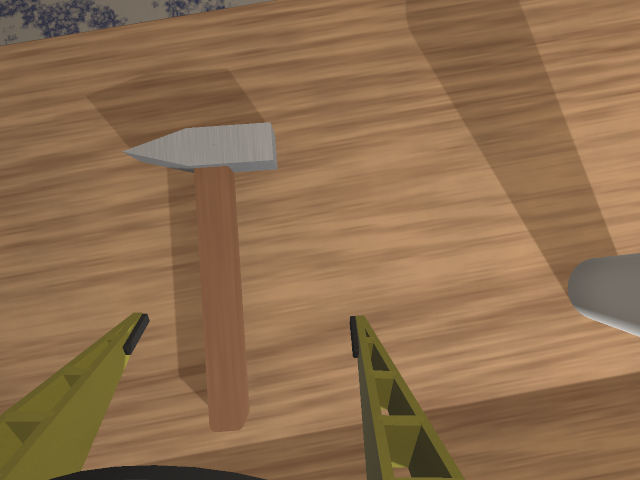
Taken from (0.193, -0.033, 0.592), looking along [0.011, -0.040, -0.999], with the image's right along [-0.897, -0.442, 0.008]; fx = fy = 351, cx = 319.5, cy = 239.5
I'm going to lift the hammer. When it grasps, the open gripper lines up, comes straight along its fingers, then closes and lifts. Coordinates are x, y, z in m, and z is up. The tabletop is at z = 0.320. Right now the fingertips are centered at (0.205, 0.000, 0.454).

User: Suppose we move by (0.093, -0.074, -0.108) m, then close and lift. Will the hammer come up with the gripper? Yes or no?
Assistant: No
